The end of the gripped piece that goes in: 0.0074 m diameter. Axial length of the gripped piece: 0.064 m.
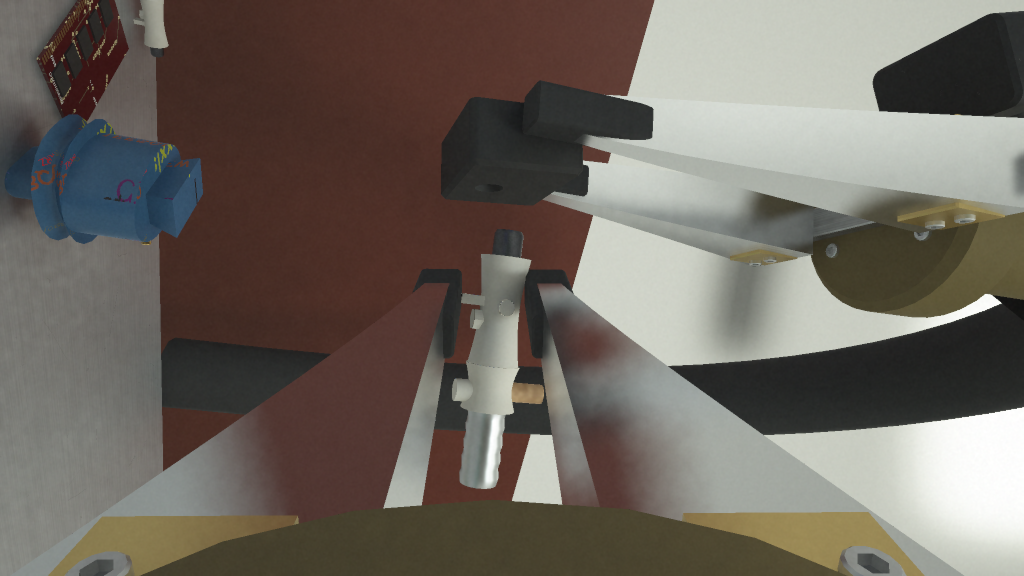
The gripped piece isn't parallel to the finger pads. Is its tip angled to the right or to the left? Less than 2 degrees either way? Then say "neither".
Right

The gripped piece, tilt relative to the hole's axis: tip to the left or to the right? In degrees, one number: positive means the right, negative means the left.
7

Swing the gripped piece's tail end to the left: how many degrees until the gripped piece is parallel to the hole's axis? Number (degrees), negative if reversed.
-7

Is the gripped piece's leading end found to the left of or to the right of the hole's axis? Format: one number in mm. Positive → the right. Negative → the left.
5

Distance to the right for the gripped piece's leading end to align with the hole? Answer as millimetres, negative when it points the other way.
-5

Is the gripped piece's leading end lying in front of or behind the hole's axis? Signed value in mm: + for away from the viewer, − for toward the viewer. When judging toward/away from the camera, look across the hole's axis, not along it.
-7

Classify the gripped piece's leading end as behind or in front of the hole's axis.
In front

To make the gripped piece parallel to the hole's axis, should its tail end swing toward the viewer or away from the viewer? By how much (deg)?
6 degrees toward

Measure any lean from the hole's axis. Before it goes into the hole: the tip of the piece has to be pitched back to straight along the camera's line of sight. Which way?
Away from the lens

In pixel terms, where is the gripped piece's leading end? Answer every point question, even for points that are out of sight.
(509,230)

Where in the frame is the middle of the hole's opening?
(489,188)

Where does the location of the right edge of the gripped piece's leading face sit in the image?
(522,232)

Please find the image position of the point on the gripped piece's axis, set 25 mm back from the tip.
(497,329)

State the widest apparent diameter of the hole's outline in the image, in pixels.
29

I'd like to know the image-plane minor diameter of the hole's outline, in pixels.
8

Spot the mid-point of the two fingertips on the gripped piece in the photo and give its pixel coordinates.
(493,287)

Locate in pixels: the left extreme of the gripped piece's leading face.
(497,229)

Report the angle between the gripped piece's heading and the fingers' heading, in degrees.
72

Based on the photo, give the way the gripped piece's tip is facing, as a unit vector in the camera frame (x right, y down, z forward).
[0.12, -0.99, 0.01]

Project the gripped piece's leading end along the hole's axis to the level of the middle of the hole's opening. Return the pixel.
(509,181)

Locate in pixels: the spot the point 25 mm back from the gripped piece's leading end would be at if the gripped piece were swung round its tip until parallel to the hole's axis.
(509,330)
